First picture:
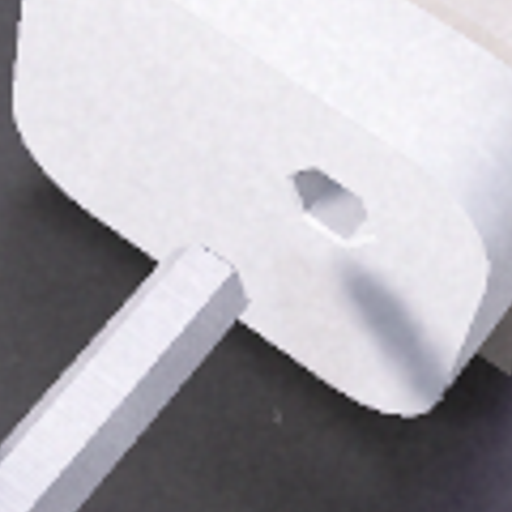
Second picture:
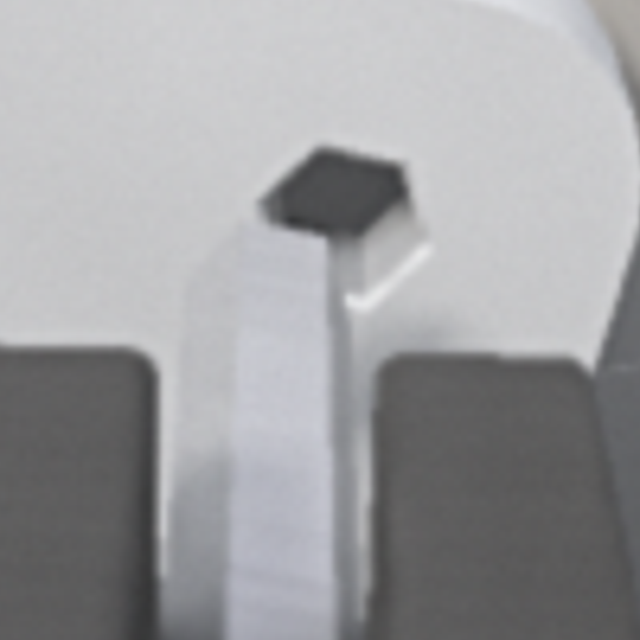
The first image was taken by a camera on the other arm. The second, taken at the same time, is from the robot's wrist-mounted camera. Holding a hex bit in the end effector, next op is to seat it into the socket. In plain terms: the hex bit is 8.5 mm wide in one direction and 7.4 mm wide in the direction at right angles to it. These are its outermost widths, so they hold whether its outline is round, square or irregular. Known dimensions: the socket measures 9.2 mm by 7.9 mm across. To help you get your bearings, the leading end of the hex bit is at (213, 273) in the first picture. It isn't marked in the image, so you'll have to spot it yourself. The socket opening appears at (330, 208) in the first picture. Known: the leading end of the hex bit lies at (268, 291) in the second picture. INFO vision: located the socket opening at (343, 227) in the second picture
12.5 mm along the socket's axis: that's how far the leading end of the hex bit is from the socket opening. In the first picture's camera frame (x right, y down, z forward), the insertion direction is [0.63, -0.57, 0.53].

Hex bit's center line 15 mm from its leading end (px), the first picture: (112, 390)
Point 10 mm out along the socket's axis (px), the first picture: (268, 282)
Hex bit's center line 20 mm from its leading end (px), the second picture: (265, 455)
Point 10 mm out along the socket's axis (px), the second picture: (346, 295)
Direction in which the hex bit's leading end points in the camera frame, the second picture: [0.00, -0.43, 0.90]
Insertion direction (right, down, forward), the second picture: [0.00, -0.43, 0.90]
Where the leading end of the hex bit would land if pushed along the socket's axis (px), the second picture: (270, 206)
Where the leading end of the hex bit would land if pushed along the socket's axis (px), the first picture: (292, 181)
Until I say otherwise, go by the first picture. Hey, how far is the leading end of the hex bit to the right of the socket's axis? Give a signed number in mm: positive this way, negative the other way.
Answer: -4.1
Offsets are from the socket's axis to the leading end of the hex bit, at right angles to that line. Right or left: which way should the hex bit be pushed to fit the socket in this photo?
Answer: It should be pushed to the right.
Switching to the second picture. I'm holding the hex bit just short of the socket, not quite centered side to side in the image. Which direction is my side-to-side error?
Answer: Leftward.
